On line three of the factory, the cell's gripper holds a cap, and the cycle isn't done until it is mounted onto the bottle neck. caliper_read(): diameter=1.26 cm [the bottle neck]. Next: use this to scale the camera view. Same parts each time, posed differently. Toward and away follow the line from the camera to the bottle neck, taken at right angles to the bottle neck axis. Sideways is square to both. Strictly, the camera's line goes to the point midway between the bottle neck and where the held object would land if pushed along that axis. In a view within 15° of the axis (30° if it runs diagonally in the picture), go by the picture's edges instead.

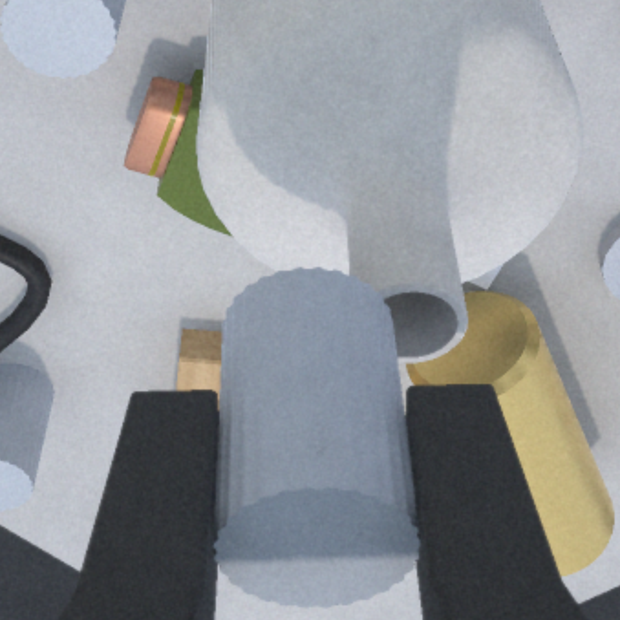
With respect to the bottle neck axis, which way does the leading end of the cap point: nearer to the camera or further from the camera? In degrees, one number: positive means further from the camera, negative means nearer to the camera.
-1
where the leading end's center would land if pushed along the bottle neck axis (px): (307, 326)
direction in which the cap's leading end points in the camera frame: [-0.01, -0.54, 0.84]

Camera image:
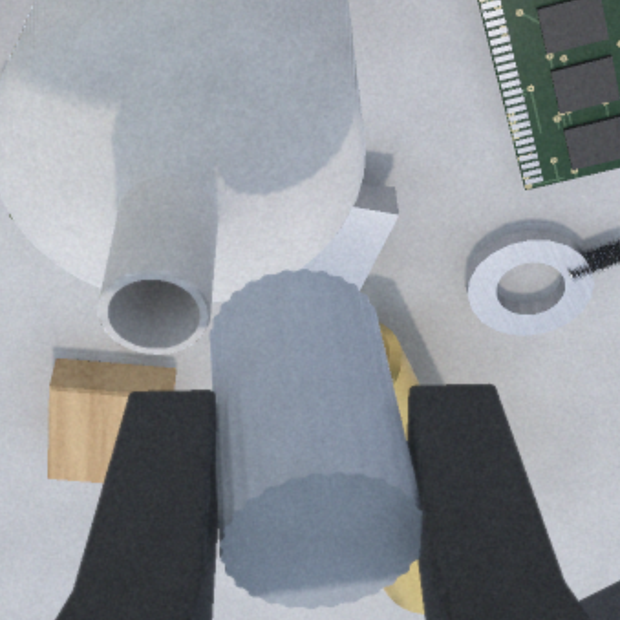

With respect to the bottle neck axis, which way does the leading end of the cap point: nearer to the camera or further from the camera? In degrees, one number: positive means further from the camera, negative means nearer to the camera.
1
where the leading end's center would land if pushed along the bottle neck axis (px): (294, 321)
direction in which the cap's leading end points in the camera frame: [-0.09, -0.48, 0.87]

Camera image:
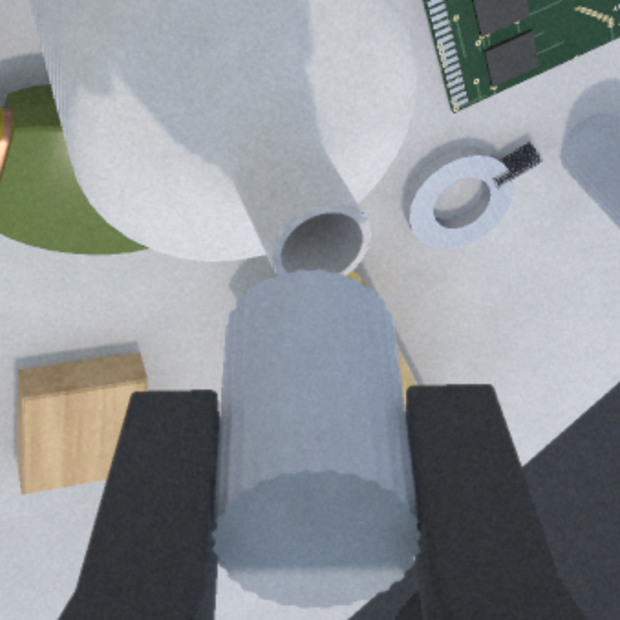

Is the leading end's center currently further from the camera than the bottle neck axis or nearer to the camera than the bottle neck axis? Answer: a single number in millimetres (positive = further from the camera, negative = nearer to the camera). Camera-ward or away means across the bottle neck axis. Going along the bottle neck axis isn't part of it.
0.6

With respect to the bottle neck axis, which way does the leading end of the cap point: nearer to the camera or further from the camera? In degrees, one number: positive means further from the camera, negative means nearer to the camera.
8
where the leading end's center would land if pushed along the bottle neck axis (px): (281, 274)
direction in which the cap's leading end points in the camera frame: [0.00, -0.47, 0.88]

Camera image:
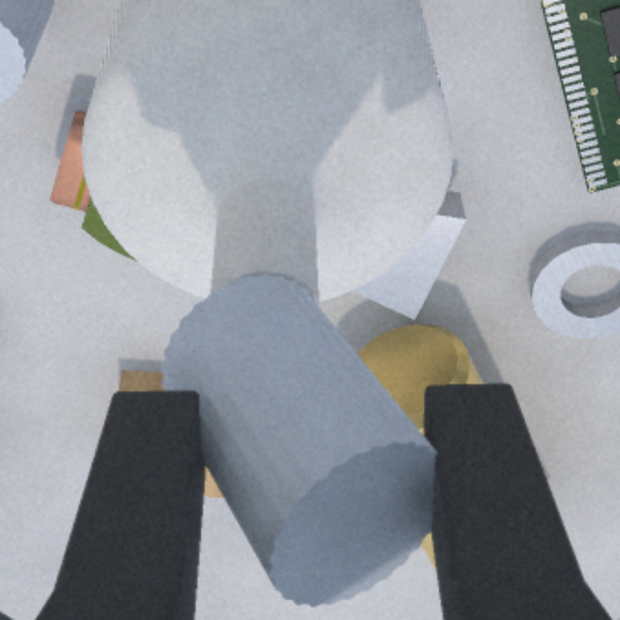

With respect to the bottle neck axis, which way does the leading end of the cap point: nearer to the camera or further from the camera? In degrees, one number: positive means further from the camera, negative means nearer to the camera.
3
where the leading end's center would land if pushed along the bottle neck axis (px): (242, 312)
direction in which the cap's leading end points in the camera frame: [-0.45, -0.39, 0.80]

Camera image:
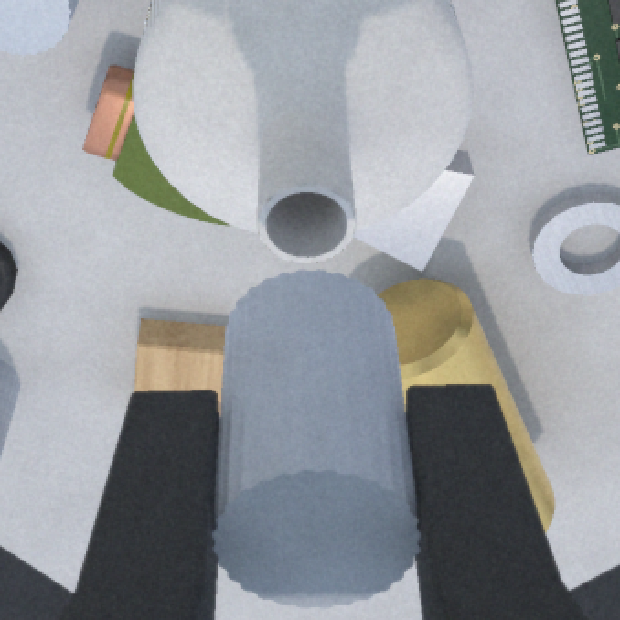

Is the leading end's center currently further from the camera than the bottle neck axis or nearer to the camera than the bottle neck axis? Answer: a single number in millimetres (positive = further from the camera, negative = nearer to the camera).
0.0

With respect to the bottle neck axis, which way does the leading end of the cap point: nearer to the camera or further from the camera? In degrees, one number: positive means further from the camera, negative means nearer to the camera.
0
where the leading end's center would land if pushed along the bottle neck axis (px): (306, 225)
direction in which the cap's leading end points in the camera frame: [0.00, -0.47, 0.88]

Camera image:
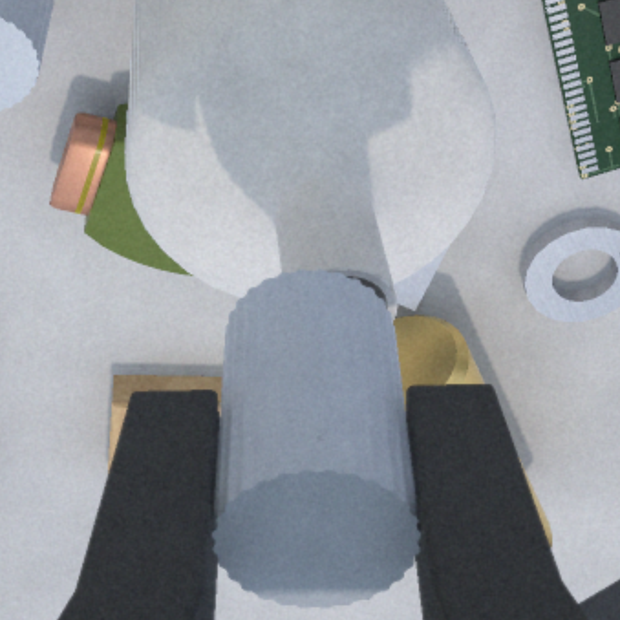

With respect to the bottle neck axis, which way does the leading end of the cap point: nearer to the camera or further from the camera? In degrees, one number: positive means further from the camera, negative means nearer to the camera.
1
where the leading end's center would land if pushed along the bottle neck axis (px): (306, 314)
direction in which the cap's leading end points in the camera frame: [0.00, -0.47, 0.88]

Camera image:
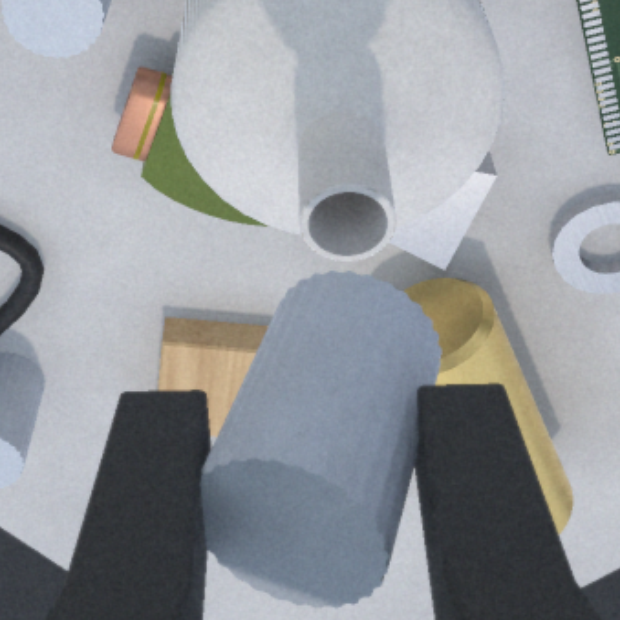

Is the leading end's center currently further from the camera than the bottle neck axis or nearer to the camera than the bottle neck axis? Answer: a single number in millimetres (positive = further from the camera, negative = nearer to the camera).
-2.1

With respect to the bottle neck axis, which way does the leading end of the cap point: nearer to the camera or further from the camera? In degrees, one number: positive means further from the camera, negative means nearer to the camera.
2
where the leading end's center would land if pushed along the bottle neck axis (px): (346, 211)
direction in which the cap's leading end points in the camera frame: [0.30, -0.44, 0.84]

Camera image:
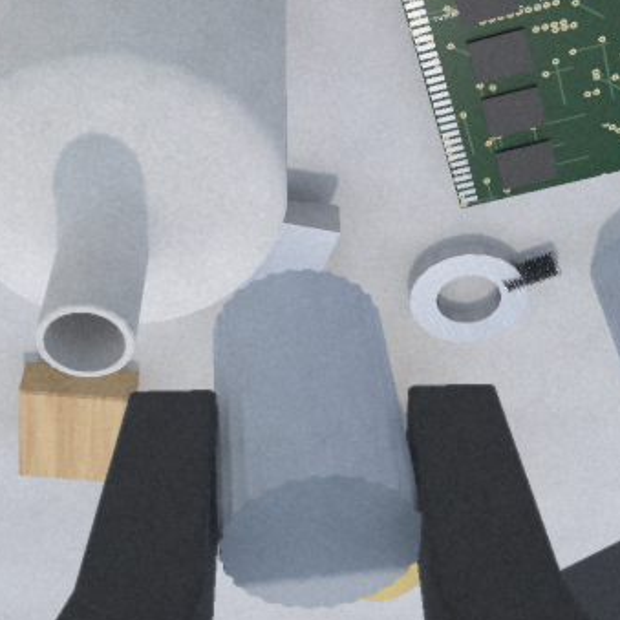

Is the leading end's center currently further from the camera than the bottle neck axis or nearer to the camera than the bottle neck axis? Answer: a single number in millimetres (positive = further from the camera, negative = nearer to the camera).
-16.4

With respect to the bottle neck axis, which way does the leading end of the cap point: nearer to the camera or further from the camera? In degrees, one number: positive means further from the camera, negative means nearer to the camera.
1
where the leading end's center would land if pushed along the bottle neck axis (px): (296, 261)
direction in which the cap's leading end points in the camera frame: [-0.07, -0.49, 0.87]
